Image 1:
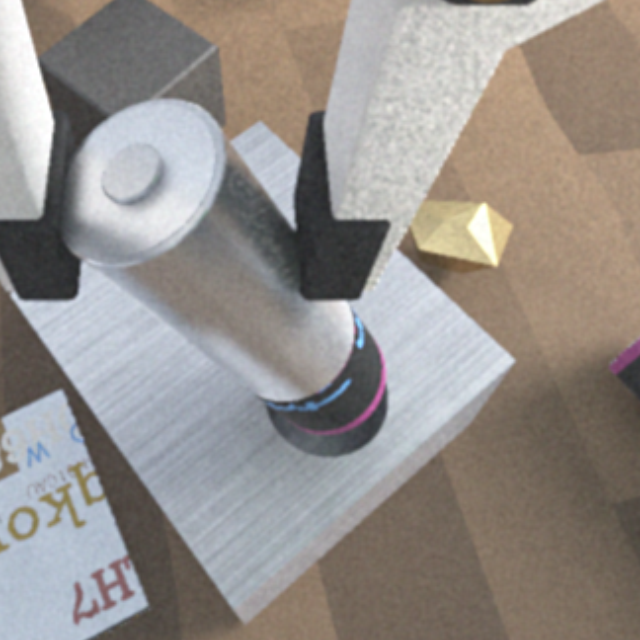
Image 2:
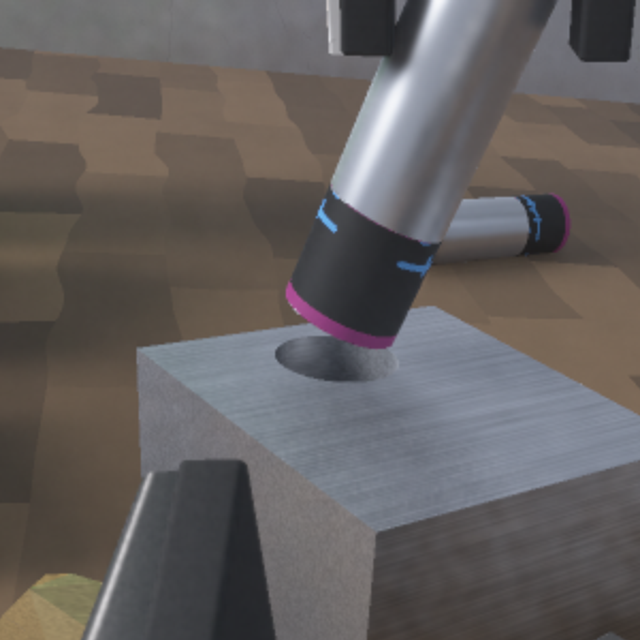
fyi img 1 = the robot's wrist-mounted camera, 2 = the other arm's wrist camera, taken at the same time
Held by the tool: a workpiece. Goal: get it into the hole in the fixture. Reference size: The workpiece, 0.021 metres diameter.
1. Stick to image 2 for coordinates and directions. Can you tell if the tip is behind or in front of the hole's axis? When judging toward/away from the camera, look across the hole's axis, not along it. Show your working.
Image 2: tip at (339, 318), hole at (337, 358)
Image 1: tip at (327, 375), hole at (325, 394)
Let g be the gap along the axis, d the offset away from image 2's camera, and s the offset to the right in image 2
s ≈ 0.0 mm
In image 2 it looks 6.9 mm out along the axis: 0.93 g + 0.36 d = 6.9
In image 1 it looks 3.3 mm out along the axis: 0.3 g - 0.92 d - 0.25 s = 3.3
Solving: g = 7.8 mm, d = -1.0 mm
So: In front

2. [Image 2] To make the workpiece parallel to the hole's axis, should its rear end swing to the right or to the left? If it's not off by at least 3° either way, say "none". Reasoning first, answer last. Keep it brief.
Tip at (339, 318)
50 mm back along its center line: (465, 36)
If it were straight, that would be at (359, 0)
The difference has a component of 108.7 px to the right
At about 6.44 px/mm, that's 108.7 / 6.44 = 16.9 mm
Its rear end leans asin(16.9 / 50) = 20° that way, so its tip points to the left
So: Left

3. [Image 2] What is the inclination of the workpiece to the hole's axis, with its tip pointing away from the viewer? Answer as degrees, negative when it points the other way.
+1
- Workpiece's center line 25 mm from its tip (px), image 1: (278, 325)
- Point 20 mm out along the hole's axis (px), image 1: (331, 356)
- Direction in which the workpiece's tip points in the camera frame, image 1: [0.42, 0.47, 0.77]
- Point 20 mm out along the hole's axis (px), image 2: (344, 247)
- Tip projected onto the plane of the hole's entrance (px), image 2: (337, 360)
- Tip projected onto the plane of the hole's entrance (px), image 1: (325, 389)

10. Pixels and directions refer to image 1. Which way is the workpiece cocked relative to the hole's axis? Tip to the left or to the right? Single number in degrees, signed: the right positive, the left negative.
+19

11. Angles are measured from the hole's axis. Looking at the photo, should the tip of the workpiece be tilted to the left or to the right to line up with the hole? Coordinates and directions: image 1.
To the left.
